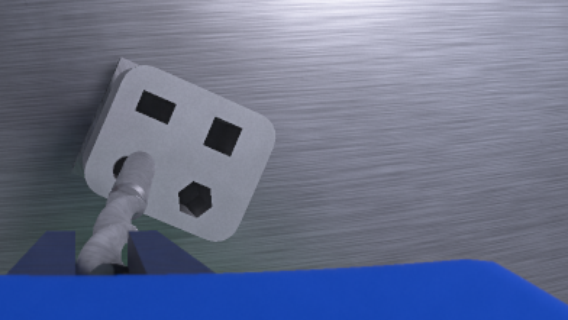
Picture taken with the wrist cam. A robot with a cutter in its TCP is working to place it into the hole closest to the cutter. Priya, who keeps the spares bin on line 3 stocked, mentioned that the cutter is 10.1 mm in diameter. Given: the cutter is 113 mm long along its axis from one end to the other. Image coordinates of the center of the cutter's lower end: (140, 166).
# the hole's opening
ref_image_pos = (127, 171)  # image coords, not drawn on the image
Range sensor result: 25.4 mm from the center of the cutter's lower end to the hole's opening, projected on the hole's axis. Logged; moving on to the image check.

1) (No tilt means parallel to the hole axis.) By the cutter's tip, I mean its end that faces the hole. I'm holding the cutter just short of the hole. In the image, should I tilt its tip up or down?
Down

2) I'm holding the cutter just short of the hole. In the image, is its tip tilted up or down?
Up

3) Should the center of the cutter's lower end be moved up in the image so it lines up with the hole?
no

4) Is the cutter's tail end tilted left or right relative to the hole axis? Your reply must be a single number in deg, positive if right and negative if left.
-9

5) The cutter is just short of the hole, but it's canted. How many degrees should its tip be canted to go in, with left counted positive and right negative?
+9°
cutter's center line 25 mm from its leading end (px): (134, 181)
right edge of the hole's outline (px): (142, 171)
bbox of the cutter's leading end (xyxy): [127, 153, 152, 178]
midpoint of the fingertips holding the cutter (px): (101, 253)
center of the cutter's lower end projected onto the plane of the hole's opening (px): (133, 158)
